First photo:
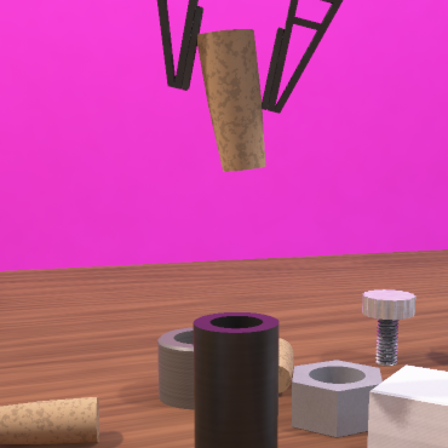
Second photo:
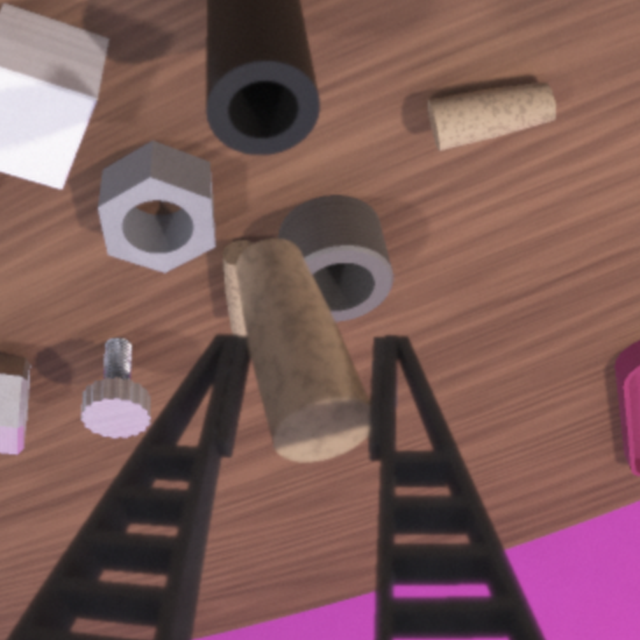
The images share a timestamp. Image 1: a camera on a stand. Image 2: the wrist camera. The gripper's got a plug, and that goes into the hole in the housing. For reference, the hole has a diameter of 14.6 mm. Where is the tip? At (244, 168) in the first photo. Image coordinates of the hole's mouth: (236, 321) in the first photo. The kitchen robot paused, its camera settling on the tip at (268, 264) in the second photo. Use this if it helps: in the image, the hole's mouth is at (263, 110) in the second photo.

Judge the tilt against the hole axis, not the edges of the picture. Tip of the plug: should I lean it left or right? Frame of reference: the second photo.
Right.
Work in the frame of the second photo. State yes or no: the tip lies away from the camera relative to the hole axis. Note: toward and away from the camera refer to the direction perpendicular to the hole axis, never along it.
yes
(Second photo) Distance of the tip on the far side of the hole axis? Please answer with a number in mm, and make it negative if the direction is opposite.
2
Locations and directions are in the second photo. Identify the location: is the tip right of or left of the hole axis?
left
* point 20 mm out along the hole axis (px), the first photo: (236, 250)
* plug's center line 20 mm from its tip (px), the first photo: (233, 92)
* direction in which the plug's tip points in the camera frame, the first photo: [0.11, 0.97, 0.23]
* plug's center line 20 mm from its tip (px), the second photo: (298, 353)
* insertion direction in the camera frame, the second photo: [-0.20, -0.71, 0.67]
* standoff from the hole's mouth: 42 mm
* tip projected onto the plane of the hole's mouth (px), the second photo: (254, 120)
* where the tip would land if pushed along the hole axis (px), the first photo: (244, 320)
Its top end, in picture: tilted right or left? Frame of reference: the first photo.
left
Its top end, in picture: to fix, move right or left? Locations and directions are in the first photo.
right
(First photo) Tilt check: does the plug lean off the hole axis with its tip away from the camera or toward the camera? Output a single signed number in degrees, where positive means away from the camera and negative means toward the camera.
0.9
